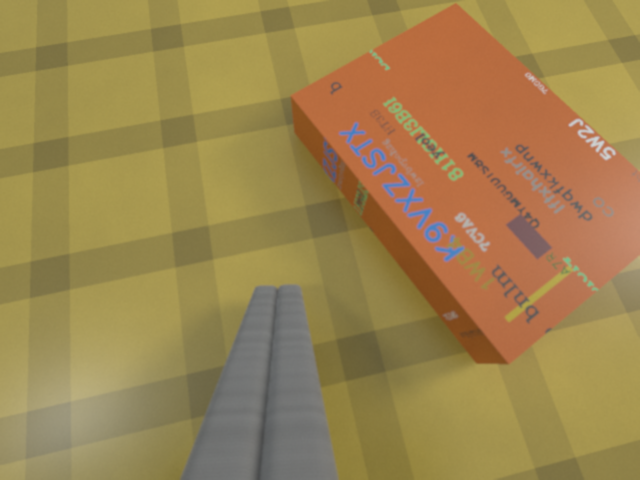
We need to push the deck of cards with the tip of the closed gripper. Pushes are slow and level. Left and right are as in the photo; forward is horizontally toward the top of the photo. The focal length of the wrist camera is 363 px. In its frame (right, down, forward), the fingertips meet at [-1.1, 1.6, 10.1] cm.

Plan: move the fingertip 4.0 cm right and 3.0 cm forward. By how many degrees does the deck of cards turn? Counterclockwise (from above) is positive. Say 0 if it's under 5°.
0

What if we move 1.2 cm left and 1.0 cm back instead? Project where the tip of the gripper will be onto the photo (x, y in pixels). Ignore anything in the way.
[232, 331]
